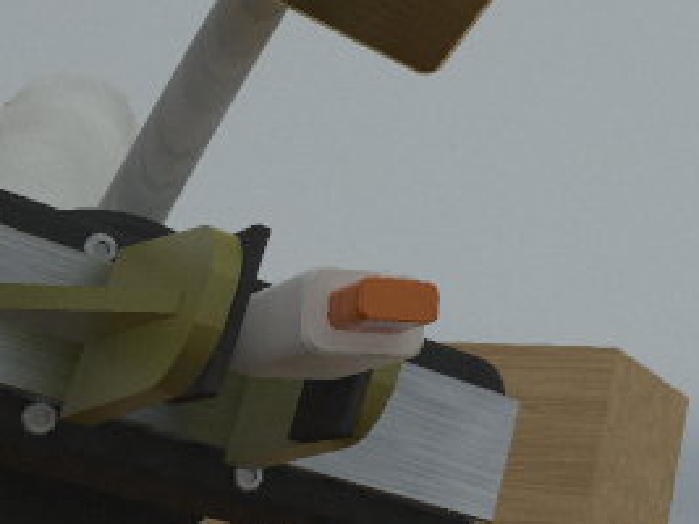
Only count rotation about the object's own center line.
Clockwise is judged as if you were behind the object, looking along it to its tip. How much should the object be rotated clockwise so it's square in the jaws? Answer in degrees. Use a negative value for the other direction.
-14.3

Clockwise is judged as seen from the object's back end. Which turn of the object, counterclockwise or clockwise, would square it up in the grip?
counterclockwise
